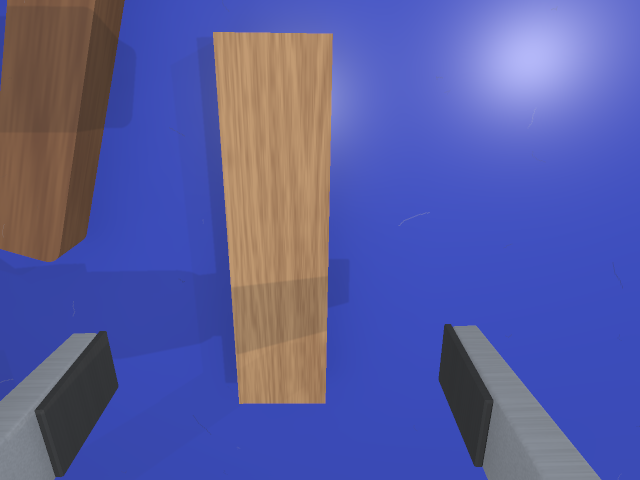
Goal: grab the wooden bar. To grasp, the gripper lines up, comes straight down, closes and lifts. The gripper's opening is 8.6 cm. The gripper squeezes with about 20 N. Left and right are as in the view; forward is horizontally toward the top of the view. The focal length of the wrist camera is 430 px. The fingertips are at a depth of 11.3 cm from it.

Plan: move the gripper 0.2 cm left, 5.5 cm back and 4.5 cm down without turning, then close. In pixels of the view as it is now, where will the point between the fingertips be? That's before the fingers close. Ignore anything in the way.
(286, 401)

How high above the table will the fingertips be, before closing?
0.8 cm

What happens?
It's held firmly, and lifts cleanly.
